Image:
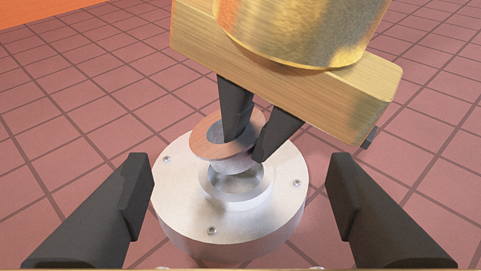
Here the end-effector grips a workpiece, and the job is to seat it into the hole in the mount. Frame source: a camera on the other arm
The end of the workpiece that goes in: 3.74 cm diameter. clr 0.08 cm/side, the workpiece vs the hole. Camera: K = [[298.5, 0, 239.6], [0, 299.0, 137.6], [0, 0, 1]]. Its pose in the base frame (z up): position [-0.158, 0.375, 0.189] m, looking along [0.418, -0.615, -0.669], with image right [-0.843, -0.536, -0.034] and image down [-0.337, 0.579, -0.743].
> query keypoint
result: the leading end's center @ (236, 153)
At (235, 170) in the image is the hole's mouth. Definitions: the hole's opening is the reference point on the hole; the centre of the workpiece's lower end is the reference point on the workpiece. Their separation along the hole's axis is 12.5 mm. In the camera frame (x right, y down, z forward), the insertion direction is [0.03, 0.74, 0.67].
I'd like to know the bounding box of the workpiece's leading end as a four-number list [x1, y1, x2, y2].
[210, 134, 263, 174]

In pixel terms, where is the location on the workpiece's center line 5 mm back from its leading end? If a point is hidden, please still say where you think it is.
(234, 148)

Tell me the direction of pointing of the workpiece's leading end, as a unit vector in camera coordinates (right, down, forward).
[0.30, 0.73, 0.62]

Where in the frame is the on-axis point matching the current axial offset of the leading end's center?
(234, 158)

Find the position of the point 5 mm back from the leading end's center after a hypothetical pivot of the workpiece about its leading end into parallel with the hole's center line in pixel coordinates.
(236, 147)

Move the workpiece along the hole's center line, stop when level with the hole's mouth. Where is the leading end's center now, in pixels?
(237, 165)

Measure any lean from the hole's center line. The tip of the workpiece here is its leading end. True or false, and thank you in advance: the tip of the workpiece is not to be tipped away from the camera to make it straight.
False

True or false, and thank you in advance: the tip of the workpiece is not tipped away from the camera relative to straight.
True

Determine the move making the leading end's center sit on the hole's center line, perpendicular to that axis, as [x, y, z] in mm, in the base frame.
[-1.6, 4.5, 0.0]

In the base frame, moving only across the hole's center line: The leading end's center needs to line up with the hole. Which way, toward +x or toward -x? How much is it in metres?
0.0016 m -x

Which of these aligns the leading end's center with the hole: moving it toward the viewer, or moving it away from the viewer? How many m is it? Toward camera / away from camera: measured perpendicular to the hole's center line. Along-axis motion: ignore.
0.0046 m toward

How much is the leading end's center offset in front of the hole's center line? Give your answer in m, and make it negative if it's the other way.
-0.0046

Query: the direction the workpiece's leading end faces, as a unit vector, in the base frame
[-0.24, -0.12, -0.96]

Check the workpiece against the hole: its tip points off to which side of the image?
Right

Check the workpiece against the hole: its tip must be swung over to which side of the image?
Left

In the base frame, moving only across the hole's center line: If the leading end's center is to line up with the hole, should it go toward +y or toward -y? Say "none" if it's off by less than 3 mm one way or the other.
+y

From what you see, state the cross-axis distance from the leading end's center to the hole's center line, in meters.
0.0048
